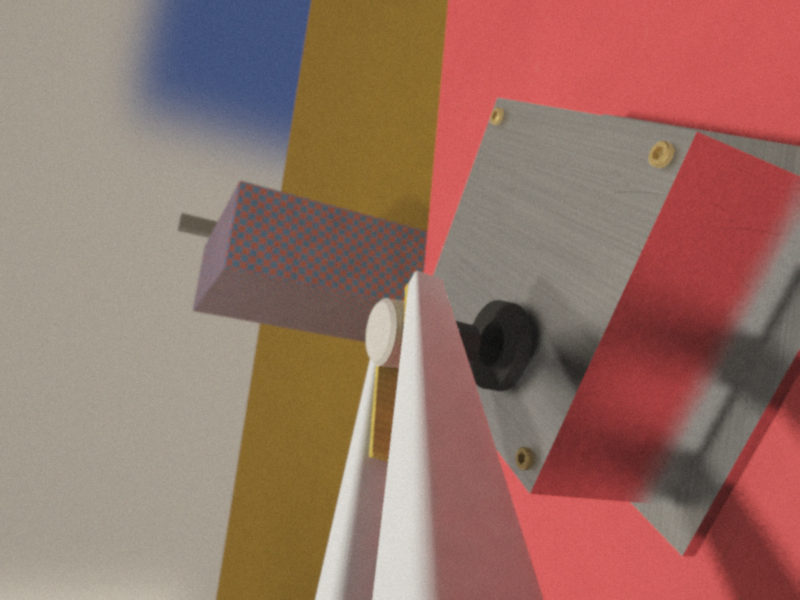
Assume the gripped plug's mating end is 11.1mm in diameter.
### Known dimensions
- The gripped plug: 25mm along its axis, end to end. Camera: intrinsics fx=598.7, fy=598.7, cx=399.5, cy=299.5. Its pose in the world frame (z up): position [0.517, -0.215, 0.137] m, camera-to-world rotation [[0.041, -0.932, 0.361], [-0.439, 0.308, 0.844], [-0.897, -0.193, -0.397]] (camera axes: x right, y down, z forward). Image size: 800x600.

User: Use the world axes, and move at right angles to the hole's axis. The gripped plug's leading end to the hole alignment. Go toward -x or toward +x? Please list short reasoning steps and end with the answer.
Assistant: Move toward the bottom of the picture ≈ -0.8 mm, along [-0.94, 0.35, 0.00]
Move further from the camera ≈ 3.5 mm, along [0.35, 0.94, 0.00]
x: -0.8 × -0.94 + 3.5 × 0.35 = 2.0 mm
Final answer: +x
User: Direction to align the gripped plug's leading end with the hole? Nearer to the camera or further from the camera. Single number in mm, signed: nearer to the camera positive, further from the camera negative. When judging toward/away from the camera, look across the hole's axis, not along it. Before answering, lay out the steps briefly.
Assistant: Tip at (470, 343), hole at (490, 344)
Gap along the axis ≈ 8.1 mm
Pushed straight in, it lands at (497, 348)
Its miss has a component of 7.7 px nearer to the camera
Scale that way ≈ 2.18 px/mm
Offset = 7.7 / 2.18 = 3.5 mm
Final answer: -3.5
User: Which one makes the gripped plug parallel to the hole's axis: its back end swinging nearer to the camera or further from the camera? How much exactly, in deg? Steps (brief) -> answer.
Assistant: Tip at (470, 343)
20 mm back along its center line: (396, 333)
If it were straight, that would be at (396, 329)
The difference has a component of 0.8 px nearer to the camera
At about 1.74 px/mm, that's 0.8 / 1.74 = 0.5 mm
Its back end leans asin(0.5 / 20) = 1° that way, so its tip points further from the camera
Final answer: 1° further
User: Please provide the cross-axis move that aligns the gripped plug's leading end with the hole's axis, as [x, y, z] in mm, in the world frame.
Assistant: [2.0, 3.1, 0.0]
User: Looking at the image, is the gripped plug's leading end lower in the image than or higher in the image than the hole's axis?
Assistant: lower
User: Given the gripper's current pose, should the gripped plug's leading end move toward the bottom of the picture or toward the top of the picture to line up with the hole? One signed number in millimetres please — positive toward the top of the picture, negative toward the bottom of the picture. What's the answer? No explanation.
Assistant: 0.8
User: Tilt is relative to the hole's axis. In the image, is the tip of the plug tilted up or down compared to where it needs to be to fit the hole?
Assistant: up
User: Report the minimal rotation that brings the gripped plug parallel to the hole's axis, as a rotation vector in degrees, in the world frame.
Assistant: [0, 3, 0]
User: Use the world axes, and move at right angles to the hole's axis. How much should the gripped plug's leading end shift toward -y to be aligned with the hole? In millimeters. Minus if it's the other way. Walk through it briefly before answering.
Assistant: Move toward the bottom of the picture ≈ -0.8 mm, along [-0.94, 0.35, 0.00]
Move further from the camera ≈ 3.5 mm, along [0.35, 0.94, 0.00]
y: -0.8 × 0.35 + 3.5 × 0.94 = 3.0 mm
Final answer: -3.0
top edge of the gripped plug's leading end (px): (472, 324)
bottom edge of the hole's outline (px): (486, 366)
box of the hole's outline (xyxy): [478, 321, 504, 366]
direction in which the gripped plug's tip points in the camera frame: [0.90, 0.14, 0.42]
